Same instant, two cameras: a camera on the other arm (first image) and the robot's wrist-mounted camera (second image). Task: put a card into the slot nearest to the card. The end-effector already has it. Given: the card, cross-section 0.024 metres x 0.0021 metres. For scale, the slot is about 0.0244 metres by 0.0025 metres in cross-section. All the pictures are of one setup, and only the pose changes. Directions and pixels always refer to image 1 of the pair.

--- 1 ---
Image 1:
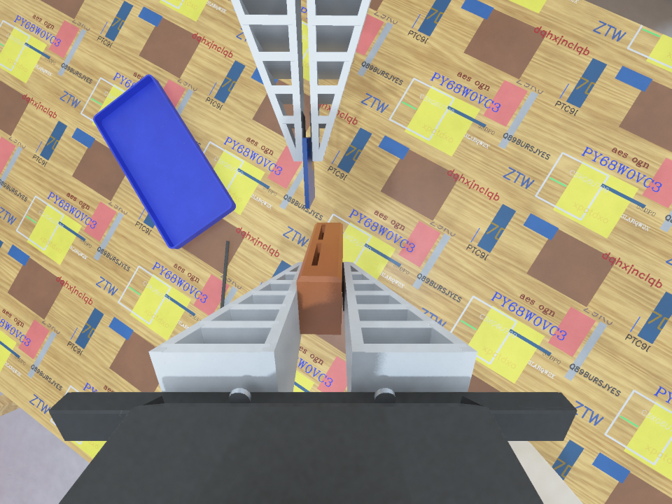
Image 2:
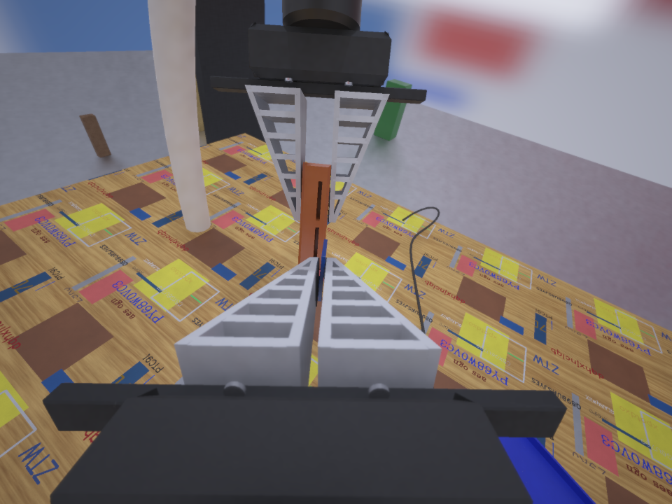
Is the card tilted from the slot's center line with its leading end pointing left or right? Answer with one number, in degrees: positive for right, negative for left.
0
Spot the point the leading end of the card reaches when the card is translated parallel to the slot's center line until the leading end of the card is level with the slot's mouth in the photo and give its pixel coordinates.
(311, 229)

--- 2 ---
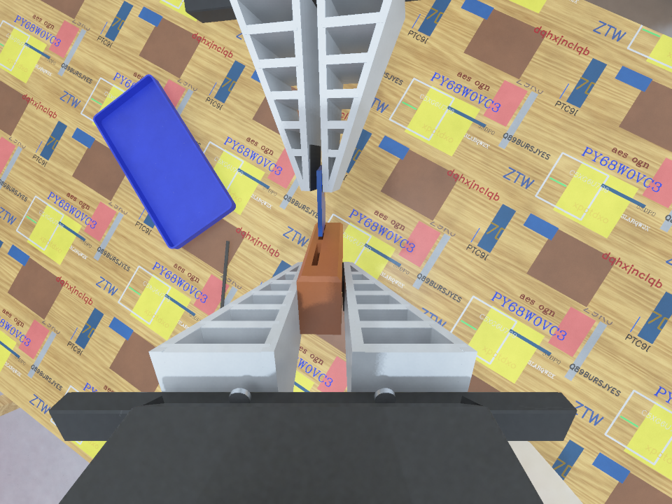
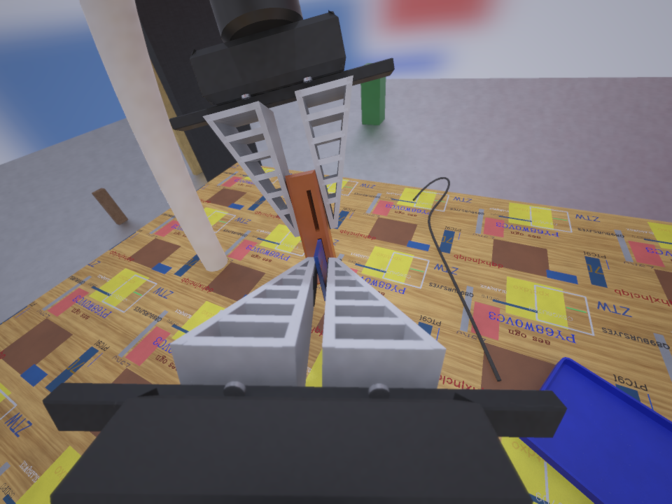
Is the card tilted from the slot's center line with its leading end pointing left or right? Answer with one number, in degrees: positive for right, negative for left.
0
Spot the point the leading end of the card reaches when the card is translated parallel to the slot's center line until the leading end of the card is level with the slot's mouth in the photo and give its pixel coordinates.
(322, 231)

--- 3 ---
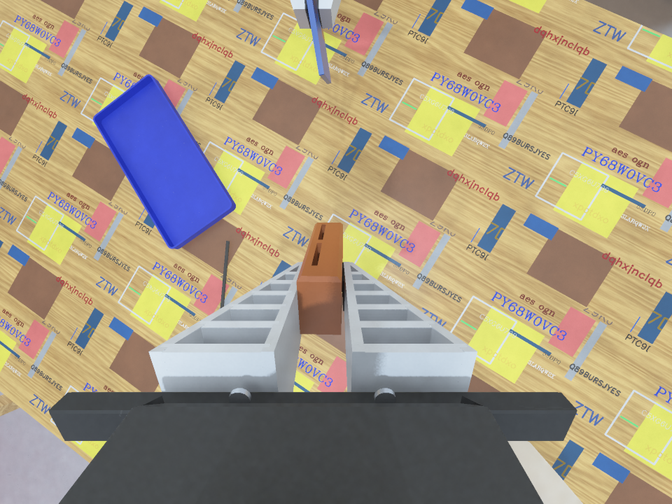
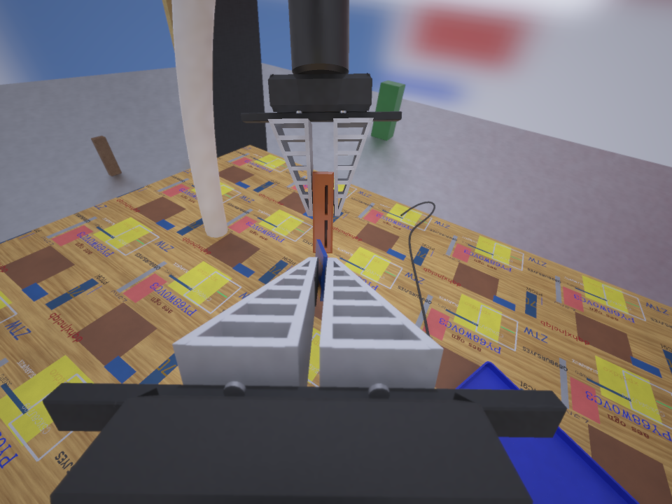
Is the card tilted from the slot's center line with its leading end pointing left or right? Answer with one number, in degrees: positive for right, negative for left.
10
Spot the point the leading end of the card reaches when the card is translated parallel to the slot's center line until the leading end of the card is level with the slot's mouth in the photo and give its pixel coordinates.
(327, 232)

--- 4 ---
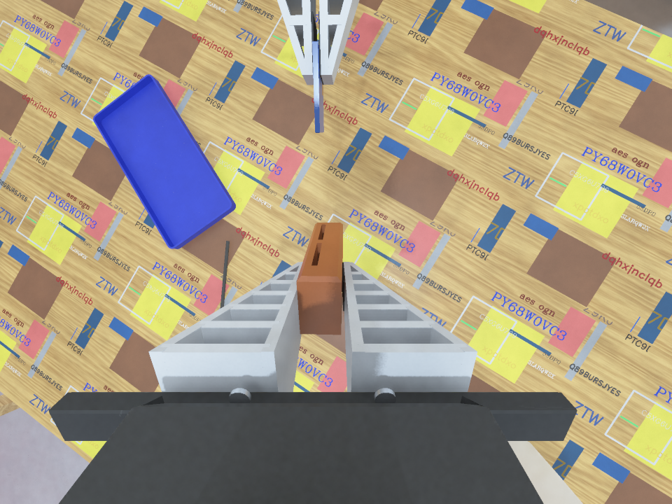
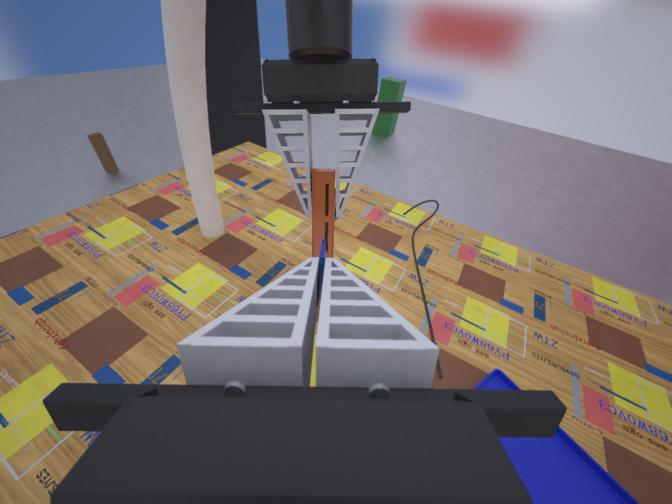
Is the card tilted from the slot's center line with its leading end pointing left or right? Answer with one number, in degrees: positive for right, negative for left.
0
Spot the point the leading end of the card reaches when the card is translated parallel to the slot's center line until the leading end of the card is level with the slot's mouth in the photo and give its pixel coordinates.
(322, 231)
